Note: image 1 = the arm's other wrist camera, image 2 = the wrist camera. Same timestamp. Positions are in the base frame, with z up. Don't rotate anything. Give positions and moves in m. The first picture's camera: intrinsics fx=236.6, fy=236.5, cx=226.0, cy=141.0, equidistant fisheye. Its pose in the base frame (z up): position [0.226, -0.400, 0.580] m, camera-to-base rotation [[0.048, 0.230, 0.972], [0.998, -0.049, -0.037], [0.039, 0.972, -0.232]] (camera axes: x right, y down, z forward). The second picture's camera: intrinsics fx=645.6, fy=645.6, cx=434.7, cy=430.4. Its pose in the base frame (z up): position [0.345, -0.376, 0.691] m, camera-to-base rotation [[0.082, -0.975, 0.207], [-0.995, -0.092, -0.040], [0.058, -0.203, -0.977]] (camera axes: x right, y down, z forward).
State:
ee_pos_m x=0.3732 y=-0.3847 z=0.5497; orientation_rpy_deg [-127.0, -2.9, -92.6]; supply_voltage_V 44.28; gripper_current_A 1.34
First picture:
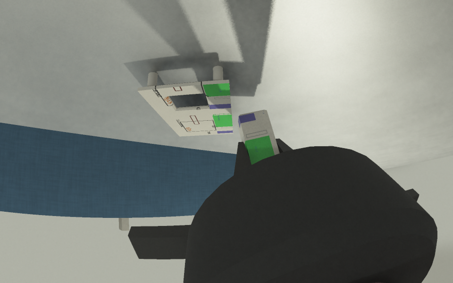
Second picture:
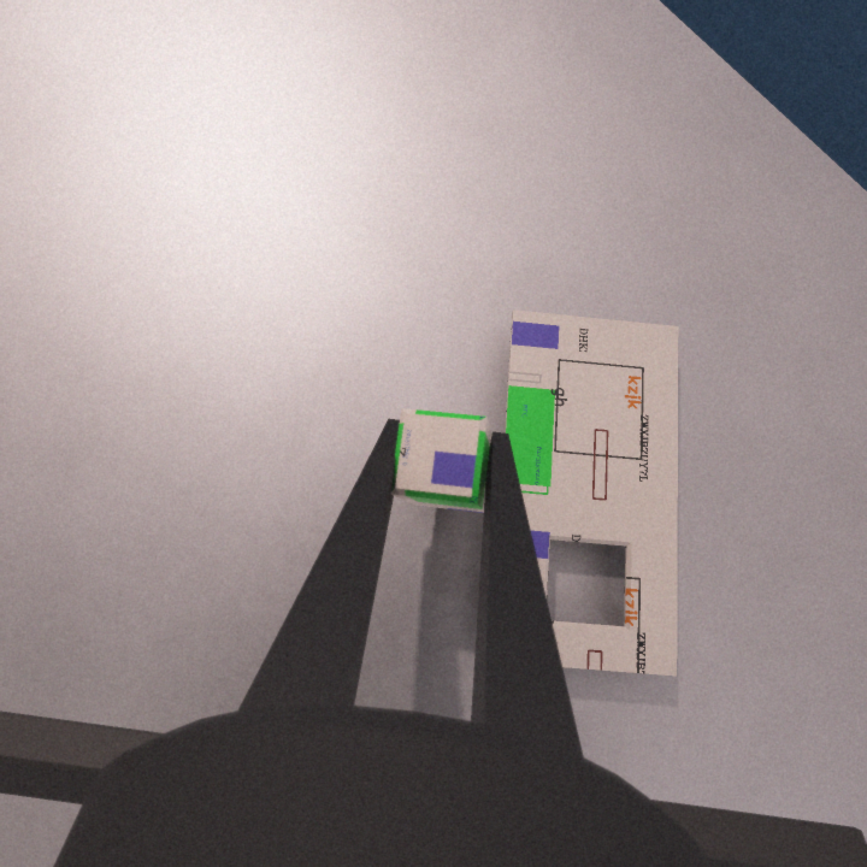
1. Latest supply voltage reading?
44.28 V
